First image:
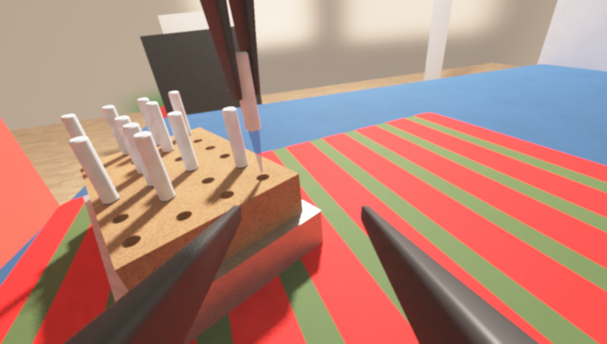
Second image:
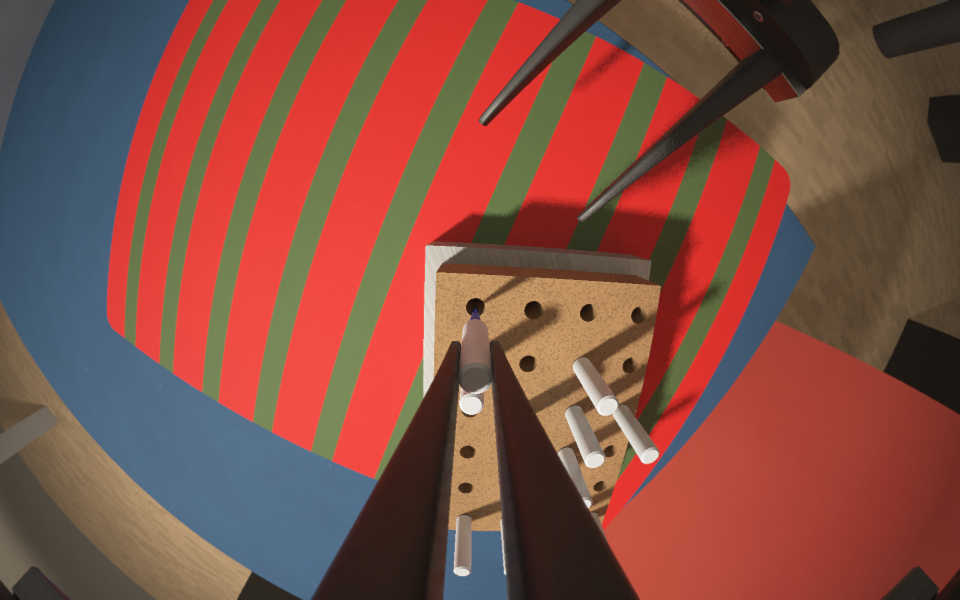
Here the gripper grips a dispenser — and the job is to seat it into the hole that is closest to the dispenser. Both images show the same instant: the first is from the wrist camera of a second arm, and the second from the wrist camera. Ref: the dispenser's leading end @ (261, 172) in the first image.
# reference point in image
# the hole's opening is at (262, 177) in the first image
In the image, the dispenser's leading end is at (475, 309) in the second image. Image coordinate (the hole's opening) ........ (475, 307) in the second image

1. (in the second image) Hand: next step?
It's lined up and straight, so slide it straight in.
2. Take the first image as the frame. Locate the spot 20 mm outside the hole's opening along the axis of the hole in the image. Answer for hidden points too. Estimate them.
(257, 150)
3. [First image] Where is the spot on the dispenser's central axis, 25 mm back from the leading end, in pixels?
(255, 137)
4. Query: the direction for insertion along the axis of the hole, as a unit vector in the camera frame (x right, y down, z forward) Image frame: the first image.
[0.10, 0.86, 0.50]
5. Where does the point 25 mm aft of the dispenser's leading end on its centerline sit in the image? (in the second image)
(475, 325)
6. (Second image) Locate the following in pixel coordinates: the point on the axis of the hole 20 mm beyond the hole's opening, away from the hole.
(475, 319)
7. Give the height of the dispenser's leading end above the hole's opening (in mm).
4
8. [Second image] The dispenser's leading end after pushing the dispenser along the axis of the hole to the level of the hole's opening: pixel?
(475, 307)
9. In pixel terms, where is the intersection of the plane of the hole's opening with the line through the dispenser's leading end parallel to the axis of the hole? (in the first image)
(262, 177)
